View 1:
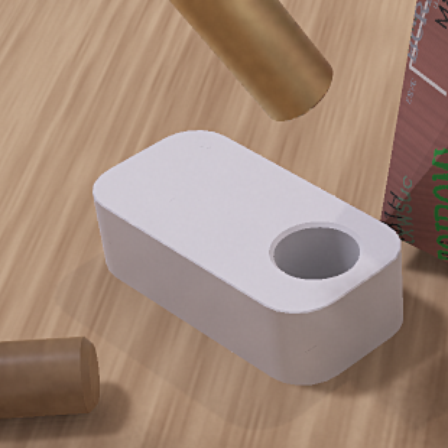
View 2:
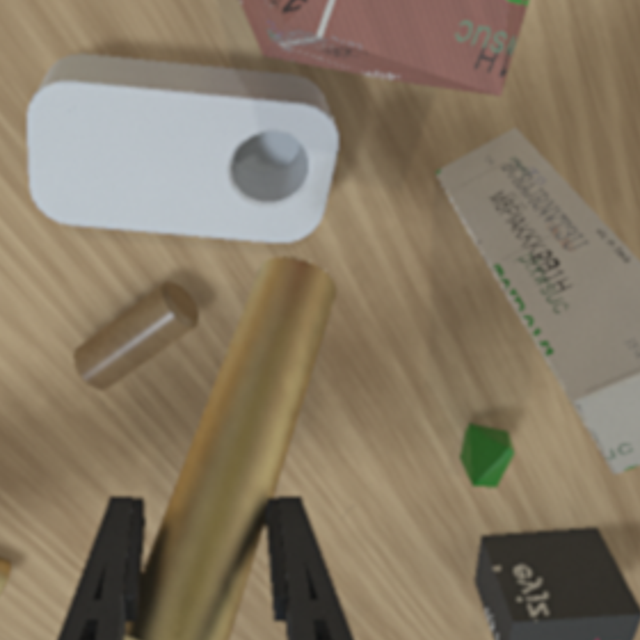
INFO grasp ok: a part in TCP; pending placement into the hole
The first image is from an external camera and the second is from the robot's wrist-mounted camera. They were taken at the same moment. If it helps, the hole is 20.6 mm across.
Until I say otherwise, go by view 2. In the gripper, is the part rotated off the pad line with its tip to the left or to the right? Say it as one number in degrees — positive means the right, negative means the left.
20
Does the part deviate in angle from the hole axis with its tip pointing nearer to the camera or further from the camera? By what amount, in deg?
nearer, 19°
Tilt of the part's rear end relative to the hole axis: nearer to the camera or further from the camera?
further
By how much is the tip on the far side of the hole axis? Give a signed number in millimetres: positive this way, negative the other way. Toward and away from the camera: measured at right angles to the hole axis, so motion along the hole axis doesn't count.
4
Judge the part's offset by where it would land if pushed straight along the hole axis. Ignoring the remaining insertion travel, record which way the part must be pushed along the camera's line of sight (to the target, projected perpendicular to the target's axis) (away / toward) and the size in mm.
Toward, 4 mm
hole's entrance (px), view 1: [316, 250]
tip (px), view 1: [301, 93]
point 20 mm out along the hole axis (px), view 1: [311, 180]
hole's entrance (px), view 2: [270, 169]
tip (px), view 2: [297, 279]
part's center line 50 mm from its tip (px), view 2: [220, 503]
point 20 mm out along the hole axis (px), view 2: [276, 205]
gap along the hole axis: 46 mm
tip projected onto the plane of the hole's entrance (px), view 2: [279, 182]
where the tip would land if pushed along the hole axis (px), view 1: [315, 262]
